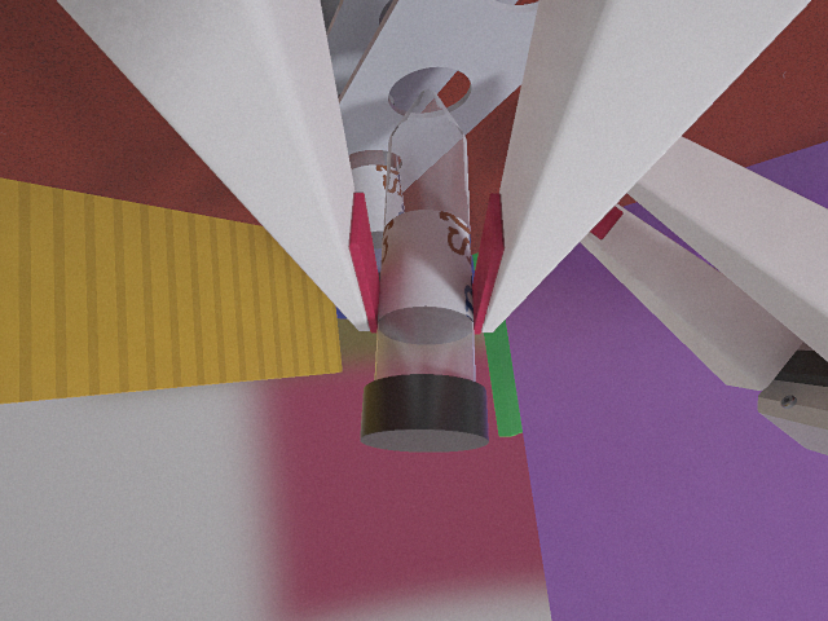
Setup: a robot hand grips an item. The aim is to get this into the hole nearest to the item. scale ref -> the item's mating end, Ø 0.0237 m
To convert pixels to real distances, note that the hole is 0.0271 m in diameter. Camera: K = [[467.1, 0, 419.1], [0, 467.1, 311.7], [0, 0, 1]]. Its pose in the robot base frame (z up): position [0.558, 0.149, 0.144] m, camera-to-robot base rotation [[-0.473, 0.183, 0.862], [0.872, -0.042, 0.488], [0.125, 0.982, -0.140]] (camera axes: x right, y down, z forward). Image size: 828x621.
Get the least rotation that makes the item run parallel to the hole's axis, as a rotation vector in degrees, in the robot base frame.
[-15, 11, 0]
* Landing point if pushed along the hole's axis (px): (427, 94)
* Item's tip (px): (428, 97)
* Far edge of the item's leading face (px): (428, 105)

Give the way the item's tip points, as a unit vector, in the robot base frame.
[0.20, 0.26, -0.95]
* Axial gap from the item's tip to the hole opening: 0.001 m

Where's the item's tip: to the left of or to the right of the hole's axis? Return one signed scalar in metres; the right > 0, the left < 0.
-0.001

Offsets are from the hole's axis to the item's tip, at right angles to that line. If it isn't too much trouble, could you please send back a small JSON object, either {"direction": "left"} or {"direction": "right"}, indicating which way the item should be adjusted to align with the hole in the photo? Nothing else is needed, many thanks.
{"direction": "right"}

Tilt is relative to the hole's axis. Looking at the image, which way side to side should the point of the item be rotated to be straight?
Left

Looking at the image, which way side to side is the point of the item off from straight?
Right
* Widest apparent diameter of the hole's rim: 84 px
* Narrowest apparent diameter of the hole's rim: 50 px
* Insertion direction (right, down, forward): [-0.13, -0.98, 0.14]
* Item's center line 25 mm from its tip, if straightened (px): (438, 170)
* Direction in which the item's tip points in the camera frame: [0.02, -0.90, 0.43]
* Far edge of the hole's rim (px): (432, 117)
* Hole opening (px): (429, 95)

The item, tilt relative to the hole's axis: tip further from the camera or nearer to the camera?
Further

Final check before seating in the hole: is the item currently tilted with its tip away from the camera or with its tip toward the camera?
It is tilted with its tip 18.1° away from the camera.
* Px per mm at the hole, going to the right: 3.1
